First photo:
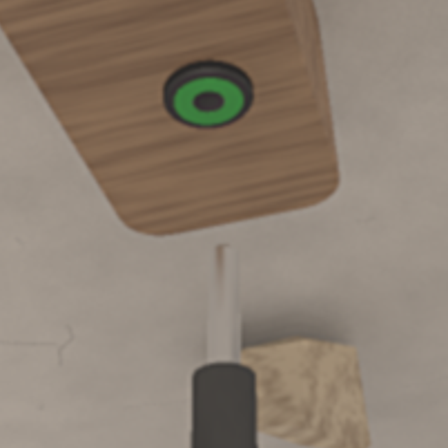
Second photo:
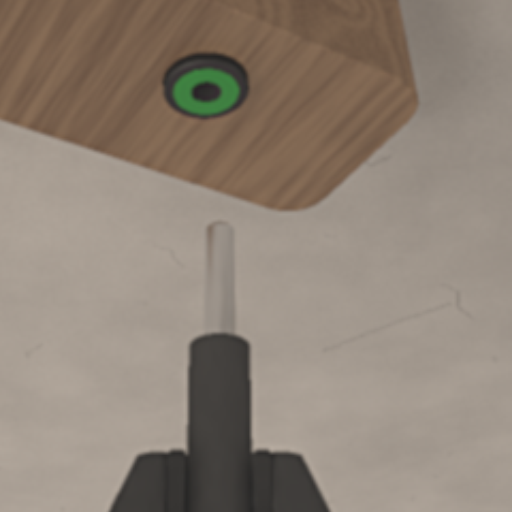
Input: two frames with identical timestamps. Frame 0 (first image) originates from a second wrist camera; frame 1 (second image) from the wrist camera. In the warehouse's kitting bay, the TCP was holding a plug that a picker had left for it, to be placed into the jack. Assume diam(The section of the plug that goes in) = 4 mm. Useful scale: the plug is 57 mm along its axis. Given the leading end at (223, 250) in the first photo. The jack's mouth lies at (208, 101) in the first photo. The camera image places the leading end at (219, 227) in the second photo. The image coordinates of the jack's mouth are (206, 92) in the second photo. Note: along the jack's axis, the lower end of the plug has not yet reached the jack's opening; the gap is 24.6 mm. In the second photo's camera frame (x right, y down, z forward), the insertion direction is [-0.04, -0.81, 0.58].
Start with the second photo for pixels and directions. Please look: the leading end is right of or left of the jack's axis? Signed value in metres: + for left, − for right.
-0.0010
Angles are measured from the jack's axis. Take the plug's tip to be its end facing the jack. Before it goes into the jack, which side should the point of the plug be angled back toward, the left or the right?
It should be angled back toward the left.
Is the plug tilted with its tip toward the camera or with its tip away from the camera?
It's tilted 2° with its tip toward the camera.
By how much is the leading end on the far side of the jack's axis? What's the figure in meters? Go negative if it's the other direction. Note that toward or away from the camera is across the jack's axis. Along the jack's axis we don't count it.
-0.0001
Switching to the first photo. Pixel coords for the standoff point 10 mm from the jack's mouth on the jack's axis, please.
(212, 158)
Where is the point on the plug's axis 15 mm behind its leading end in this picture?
(224, 354)
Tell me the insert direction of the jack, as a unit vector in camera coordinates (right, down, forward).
[-0.05, -0.83, 0.55]
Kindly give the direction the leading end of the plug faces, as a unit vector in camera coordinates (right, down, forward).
[0.00, -0.83, 0.56]
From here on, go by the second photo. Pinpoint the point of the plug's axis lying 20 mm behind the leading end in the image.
(219, 361)
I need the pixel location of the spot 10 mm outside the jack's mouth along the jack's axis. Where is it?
(208, 144)
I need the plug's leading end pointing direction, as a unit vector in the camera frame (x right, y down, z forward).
[0.00, -0.83, 0.56]
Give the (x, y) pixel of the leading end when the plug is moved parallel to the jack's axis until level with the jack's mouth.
(212, 91)
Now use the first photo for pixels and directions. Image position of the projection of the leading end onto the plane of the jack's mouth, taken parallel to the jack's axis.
(214, 104)
